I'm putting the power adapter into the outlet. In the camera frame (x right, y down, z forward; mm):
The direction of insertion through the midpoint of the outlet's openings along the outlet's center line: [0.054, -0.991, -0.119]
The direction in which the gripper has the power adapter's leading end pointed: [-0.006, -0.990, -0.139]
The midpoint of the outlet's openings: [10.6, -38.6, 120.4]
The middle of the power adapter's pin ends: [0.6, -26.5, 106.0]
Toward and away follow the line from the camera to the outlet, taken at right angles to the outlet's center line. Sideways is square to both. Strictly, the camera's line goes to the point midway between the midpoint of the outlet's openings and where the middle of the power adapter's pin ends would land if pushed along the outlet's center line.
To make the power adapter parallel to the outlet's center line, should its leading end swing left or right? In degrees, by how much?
3° right
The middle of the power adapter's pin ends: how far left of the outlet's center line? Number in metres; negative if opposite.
+0.0088
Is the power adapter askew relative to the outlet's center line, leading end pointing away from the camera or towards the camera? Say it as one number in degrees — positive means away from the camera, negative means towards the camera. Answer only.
-1
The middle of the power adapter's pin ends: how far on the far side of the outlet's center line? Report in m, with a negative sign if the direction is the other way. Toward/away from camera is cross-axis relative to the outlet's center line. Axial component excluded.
-0.0160
